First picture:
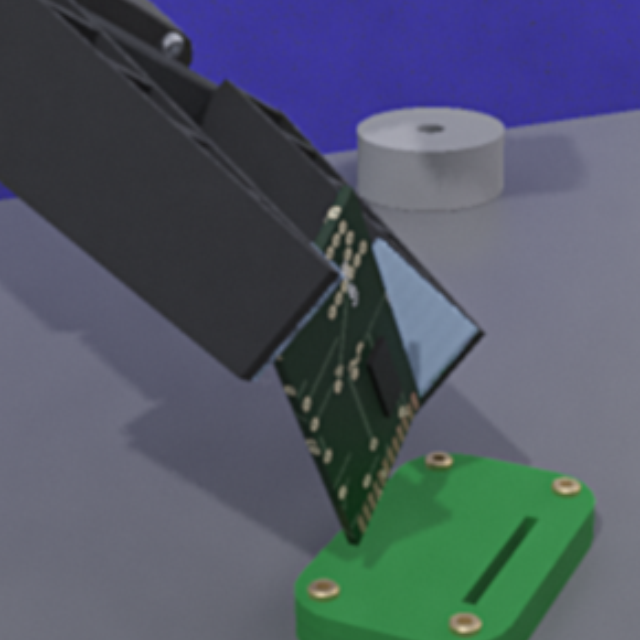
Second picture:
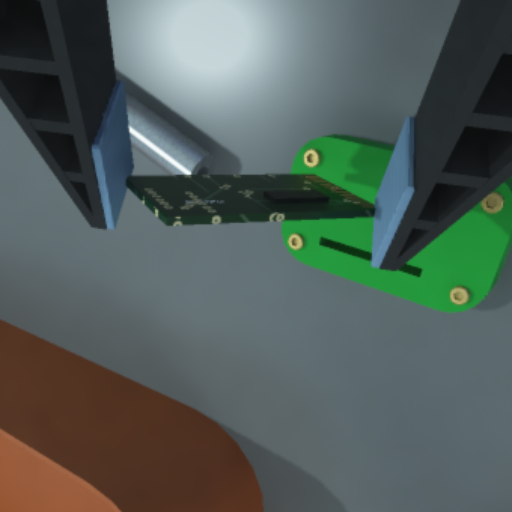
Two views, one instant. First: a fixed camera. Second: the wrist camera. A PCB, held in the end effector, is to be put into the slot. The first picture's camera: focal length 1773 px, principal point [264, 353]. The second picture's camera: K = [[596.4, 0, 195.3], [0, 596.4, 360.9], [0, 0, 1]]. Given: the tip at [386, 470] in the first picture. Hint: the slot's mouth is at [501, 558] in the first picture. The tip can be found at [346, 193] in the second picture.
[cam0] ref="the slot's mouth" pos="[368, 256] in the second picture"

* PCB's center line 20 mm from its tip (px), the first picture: [356, 390]
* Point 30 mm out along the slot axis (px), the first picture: [507, 373]
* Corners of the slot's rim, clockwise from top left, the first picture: [526, 515], [539, 518], [475, 605], [460, 601]
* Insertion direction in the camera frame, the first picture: [0.03, 0.91, 0.41]
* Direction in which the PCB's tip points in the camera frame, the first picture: [0.26, 0.61, 0.75]
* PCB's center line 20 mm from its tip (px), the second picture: [267, 195]
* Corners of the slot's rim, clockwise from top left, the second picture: [320, 236], [422, 268], [419, 277], [318, 244]
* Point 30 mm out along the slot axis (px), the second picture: [311, 289]
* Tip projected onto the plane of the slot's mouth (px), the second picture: [369, 184]
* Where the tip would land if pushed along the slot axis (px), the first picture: [386, 547]

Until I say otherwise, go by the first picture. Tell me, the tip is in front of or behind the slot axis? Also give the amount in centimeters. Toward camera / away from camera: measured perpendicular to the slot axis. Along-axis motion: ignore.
0.24 cm behind

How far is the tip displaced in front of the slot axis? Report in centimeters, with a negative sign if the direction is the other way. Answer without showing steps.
-0.24

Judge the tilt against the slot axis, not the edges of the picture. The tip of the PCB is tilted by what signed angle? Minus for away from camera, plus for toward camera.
-28°

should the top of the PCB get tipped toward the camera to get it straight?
no

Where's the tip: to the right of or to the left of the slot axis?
Left

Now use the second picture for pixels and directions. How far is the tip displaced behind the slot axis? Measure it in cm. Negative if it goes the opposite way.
-0.78
